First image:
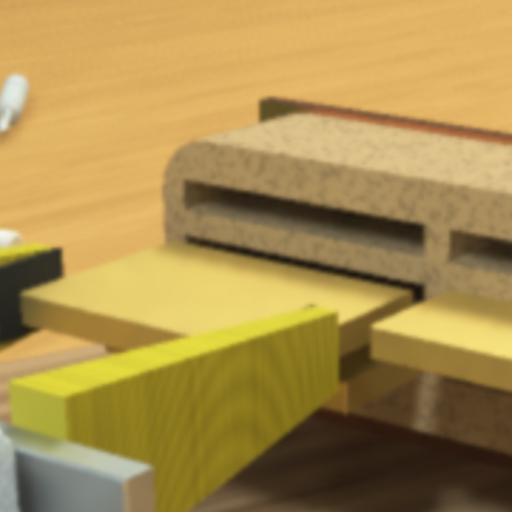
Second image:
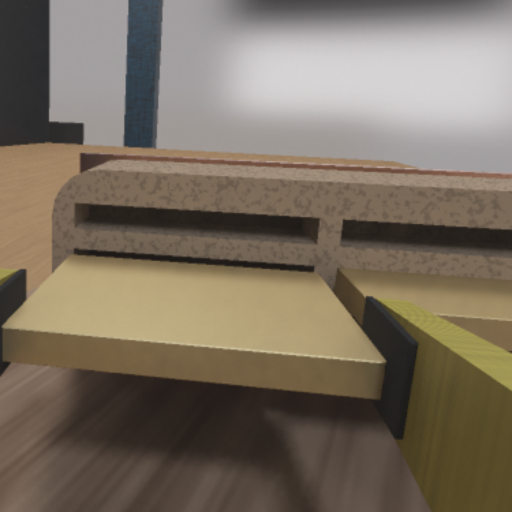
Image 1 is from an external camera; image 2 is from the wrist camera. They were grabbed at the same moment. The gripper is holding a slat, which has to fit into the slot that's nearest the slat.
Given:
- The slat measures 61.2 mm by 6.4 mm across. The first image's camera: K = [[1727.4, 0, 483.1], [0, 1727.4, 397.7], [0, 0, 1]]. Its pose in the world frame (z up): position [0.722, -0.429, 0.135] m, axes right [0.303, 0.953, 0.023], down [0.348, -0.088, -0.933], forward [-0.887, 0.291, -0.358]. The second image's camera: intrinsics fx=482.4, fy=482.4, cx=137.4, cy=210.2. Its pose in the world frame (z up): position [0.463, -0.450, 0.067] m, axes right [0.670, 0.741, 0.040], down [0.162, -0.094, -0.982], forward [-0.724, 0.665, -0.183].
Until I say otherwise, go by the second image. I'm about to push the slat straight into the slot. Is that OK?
Yes. It's lined up and straight, so slide it straight in.
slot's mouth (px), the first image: (300, 274)
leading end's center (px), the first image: (288, 280)
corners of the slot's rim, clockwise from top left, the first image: (185, 234), (425, 284), (424, 317), (186, 265)
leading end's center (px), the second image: (189, 275)
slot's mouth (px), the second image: (190, 269)
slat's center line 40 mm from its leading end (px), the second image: (185, 349)
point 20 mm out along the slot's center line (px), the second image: (188, 297)
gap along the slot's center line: 4.1 mm
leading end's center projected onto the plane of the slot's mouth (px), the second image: (190, 270)
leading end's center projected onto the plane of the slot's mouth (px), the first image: (300, 275)
